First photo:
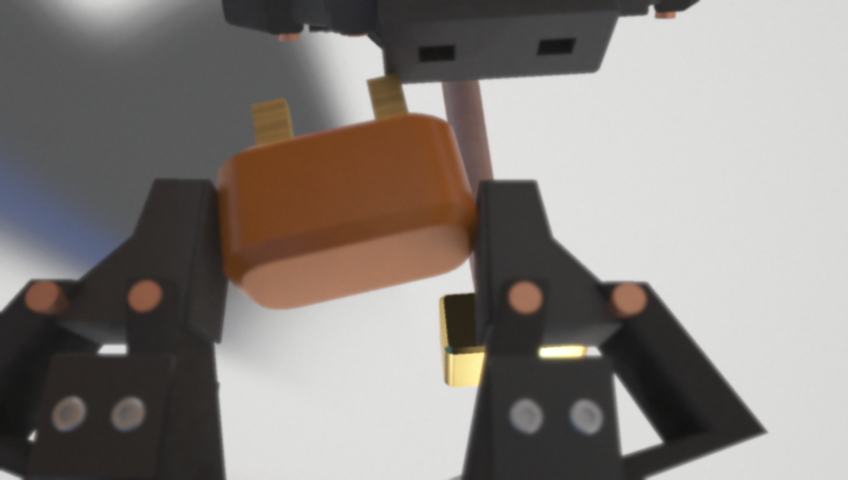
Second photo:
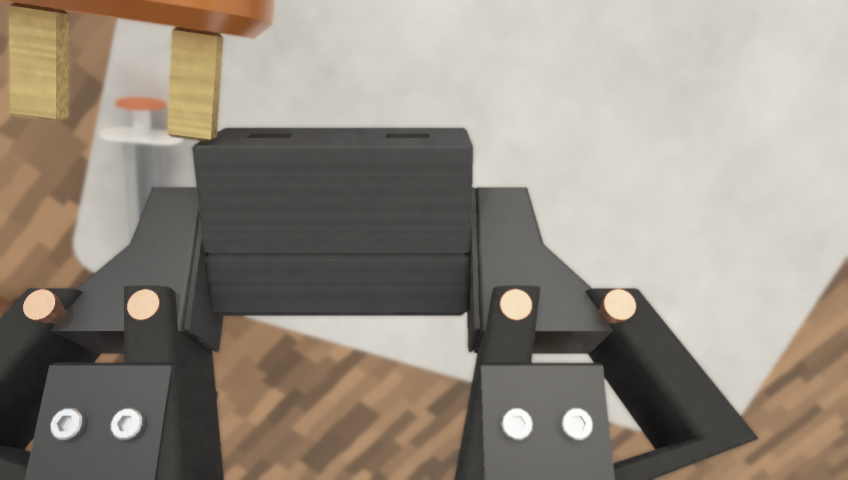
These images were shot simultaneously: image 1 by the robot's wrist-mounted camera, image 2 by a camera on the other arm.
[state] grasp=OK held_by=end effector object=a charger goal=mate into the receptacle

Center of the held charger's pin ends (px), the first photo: (327,93)
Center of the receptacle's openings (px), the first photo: (496,50)
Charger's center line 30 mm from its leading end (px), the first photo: (351,227)
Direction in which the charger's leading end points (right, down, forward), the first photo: [-0.21, -0.86, 0.46]
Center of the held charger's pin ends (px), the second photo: (117,128)
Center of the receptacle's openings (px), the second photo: (339,135)
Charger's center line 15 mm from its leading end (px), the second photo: (119,23)
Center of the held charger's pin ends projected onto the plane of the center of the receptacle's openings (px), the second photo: (119,143)
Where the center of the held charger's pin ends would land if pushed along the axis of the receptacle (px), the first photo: (327,84)

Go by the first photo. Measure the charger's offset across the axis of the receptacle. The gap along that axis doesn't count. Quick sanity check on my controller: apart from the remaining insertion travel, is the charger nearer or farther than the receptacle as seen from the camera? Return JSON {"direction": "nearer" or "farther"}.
{"direction": "farther"}

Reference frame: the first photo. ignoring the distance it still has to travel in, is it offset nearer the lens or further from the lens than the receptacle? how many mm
further from the lens, 6.3 mm

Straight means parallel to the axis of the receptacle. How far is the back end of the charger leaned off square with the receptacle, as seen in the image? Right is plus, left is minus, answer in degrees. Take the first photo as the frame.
8°

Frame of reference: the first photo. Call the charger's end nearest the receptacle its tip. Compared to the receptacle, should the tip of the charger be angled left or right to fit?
Right.

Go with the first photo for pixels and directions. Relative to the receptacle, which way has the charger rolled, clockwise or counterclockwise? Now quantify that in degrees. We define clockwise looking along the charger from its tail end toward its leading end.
Counterclockwise, 4 degrees

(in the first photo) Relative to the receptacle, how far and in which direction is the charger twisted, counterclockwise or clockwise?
It's twisted 4° counterclockwise.

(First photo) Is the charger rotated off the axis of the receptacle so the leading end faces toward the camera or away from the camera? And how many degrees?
Away, 4 degrees

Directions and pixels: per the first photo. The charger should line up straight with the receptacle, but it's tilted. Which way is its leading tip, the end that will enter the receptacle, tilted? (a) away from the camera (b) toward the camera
a

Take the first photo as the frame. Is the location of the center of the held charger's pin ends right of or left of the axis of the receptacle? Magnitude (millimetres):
Left, 32.3 mm

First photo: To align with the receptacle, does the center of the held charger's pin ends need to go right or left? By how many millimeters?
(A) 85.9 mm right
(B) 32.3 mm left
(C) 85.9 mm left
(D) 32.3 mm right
D

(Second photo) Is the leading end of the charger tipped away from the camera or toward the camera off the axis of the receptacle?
Toward
